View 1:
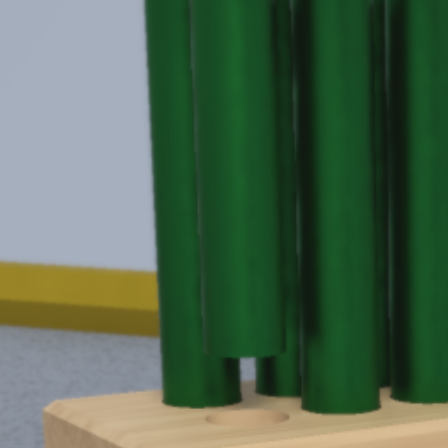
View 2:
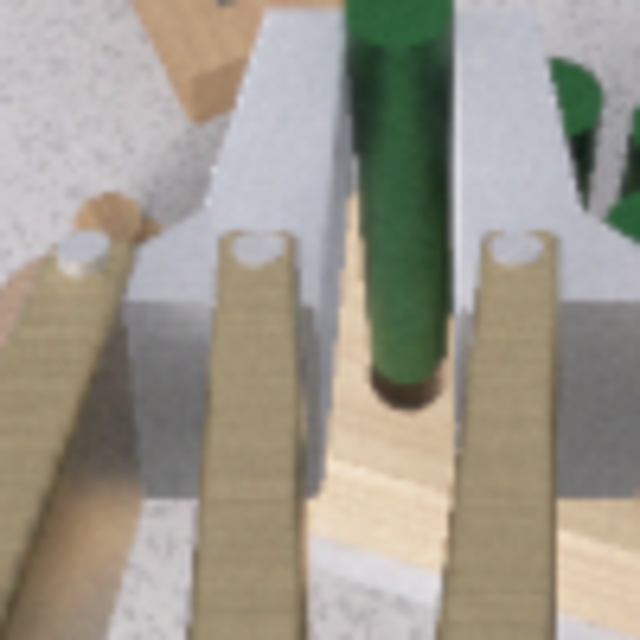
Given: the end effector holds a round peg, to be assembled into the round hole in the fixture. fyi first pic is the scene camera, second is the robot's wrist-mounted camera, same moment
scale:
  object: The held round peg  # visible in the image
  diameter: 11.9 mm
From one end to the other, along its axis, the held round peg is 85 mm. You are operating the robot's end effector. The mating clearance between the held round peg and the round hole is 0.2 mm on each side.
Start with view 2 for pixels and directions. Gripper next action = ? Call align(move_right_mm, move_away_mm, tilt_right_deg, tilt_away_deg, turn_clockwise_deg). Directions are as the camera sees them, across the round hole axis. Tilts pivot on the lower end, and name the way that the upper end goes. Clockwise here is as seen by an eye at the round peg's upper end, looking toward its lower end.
align(-0.1, -0.1, 0, 0, 0)

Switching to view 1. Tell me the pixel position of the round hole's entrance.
(247, 417)

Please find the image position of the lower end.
(245, 350)

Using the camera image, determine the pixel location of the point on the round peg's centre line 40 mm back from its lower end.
(235, 69)

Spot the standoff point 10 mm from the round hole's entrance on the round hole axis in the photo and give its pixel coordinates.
(245, 351)

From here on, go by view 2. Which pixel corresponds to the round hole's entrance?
(408, 373)

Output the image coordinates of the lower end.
(408, 344)

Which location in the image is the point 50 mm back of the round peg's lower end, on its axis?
(403, 172)

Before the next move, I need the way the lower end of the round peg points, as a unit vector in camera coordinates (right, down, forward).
[0.00, 0.63, 0.78]

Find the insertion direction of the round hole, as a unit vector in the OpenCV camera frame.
[0.00, 0.63, 0.78]

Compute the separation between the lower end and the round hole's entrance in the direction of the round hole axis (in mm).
10.0 mm

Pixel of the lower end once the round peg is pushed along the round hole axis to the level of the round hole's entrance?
(409, 372)

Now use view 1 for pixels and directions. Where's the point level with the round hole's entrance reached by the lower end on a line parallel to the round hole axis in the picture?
(247, 417)
